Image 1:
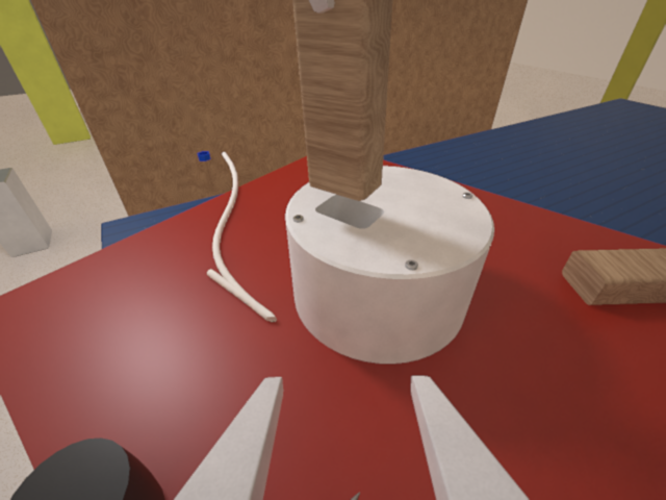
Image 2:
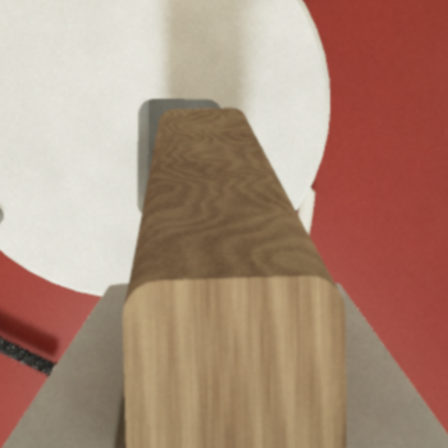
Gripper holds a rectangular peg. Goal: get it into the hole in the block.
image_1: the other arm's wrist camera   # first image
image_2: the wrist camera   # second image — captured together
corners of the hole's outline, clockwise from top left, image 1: (311, 210), (336, 193), (387, 210), (364, 230)
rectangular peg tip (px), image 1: (345, 184)
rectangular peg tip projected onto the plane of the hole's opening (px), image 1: (344, 216)
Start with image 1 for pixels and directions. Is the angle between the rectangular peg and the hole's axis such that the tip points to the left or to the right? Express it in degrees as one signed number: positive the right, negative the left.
2
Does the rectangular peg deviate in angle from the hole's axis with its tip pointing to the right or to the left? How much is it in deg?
right, 2 degrees
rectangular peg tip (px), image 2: (203, 172)
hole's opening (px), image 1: (349, 210)
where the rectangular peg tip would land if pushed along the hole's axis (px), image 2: (203, 154)
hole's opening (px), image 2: (179, 159)
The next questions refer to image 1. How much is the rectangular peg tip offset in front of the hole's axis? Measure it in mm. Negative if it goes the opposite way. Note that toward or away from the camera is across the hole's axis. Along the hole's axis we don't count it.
7.5
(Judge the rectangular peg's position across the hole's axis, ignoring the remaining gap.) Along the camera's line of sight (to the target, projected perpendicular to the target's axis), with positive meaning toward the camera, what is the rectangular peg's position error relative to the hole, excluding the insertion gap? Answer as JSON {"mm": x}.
{"mm": 7.5}
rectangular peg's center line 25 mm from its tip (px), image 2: (207, 197)
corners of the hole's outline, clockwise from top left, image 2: (137, 98), (223, 99), (221, 219), (136, 218)
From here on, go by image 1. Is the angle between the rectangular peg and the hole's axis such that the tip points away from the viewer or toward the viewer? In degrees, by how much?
away, 1 degree
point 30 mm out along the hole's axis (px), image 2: (176, 183)
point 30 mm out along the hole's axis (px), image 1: (350, 167)
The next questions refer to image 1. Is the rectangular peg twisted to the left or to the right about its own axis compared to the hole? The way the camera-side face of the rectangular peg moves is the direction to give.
right
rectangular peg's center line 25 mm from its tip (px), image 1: (344, 143)
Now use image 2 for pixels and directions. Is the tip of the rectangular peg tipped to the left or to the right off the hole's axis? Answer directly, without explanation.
left
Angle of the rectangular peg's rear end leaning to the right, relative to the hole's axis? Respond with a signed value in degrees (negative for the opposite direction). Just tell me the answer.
2
